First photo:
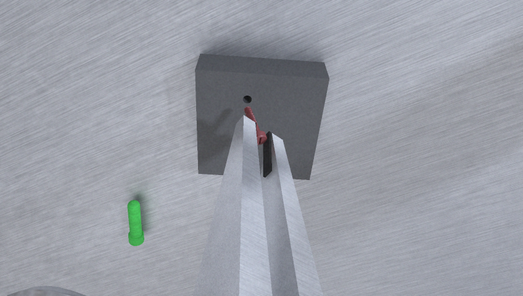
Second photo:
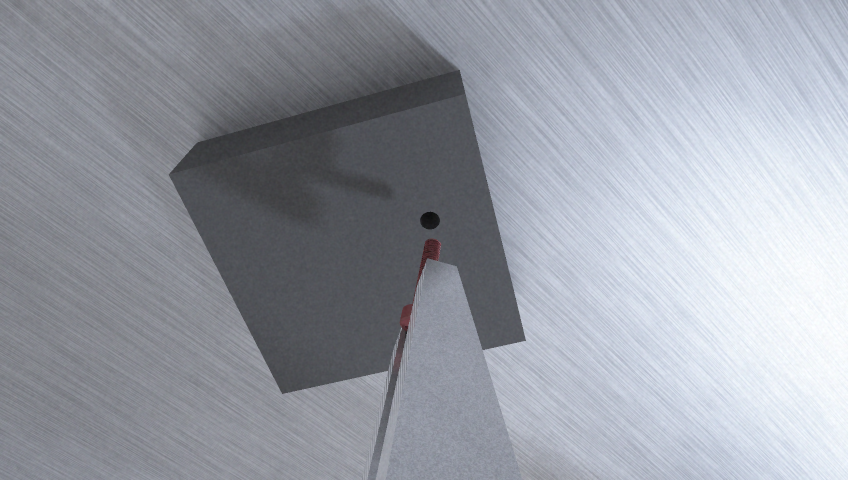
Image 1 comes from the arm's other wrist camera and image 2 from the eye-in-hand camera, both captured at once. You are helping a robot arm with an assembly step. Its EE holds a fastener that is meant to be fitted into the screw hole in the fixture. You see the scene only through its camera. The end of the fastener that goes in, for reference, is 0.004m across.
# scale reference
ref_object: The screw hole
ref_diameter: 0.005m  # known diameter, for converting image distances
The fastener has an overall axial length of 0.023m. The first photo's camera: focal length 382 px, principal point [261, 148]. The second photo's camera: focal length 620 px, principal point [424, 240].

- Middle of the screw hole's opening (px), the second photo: [429, 220]
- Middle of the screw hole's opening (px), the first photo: [247, 99]
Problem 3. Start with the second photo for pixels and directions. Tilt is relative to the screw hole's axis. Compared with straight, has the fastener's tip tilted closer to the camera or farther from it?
Closer to the camera.
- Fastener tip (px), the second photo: [433, 243]
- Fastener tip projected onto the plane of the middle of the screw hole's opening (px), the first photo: [247, 98]
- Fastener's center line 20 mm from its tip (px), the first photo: [258, 136]
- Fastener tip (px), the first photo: [247, 108]
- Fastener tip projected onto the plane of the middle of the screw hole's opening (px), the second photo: [432, 221]
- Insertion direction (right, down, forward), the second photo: [-0.01, -0.49, 0.87]
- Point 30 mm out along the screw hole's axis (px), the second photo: [432, 287]
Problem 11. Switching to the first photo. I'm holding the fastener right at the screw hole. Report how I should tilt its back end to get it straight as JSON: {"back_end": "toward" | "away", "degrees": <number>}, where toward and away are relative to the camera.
{"back_end": "toward", "degrees": 16}
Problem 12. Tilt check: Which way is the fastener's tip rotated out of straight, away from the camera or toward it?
The tip is rotated 16° toward the camera.
